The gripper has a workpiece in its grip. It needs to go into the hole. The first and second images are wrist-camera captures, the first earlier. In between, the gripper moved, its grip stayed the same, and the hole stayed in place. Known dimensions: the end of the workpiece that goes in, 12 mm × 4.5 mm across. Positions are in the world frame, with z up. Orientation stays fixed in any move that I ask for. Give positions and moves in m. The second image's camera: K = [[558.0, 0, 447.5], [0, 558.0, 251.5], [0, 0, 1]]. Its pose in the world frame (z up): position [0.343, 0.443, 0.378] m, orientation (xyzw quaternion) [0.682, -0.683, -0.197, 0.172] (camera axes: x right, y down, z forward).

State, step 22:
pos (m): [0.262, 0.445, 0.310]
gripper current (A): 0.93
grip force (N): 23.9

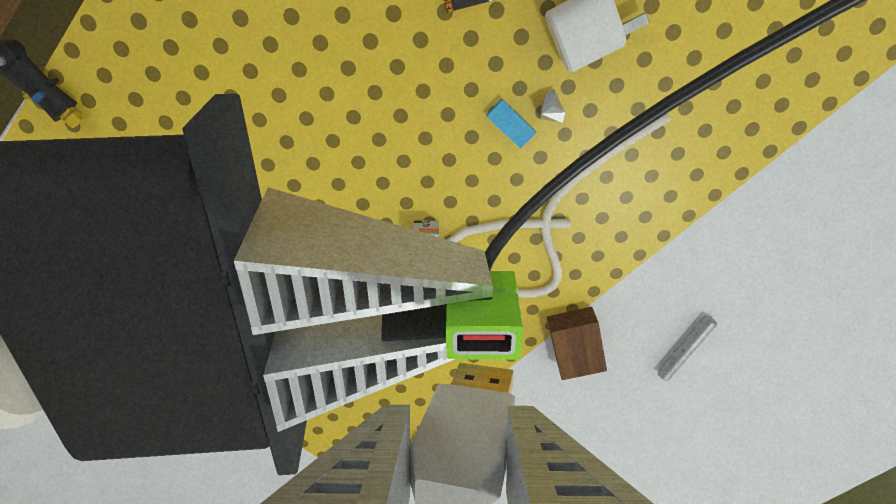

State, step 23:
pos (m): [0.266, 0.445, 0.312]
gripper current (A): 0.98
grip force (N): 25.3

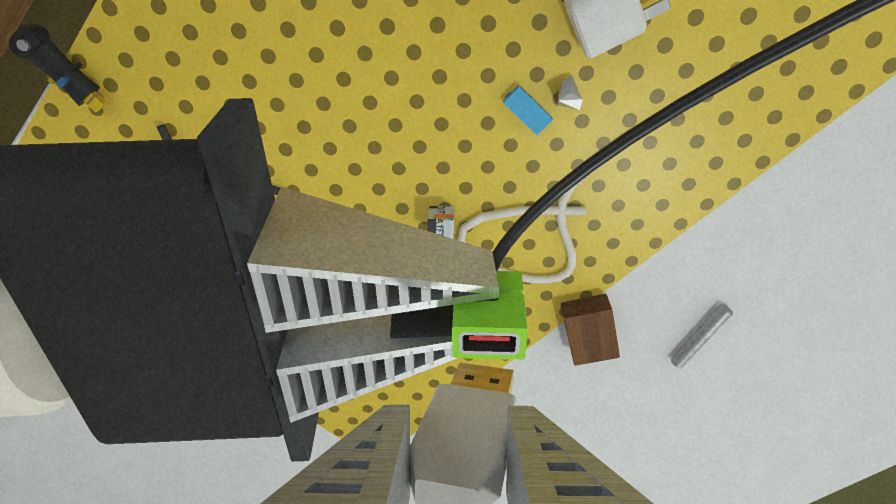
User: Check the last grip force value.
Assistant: 25.3 N
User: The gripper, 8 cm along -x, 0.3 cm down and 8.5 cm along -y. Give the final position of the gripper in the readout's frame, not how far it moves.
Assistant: [0.186, 0.360, 0.309]
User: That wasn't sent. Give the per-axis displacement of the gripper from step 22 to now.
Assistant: [0.004, 0.000, 0.002]
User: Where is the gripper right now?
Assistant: [0.266, 0.445, 0.312]
